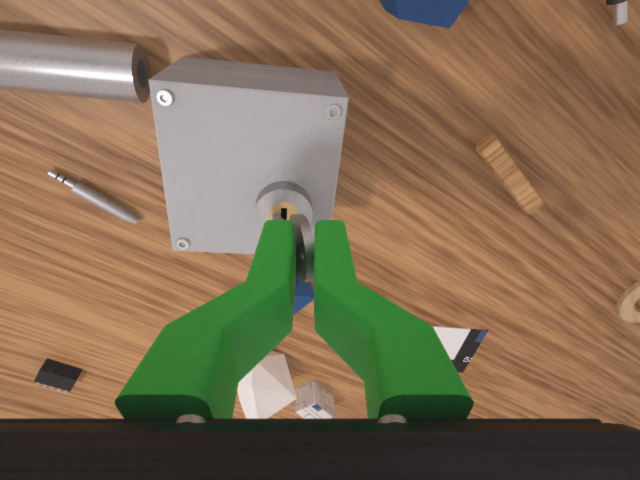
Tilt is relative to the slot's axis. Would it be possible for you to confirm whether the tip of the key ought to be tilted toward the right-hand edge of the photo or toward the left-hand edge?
It ought to be tilted toward the right-hand edge.
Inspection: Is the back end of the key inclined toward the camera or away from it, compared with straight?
The back end is inclined 18° toward the camera.
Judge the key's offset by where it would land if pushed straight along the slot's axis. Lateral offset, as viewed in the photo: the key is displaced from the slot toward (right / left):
Left
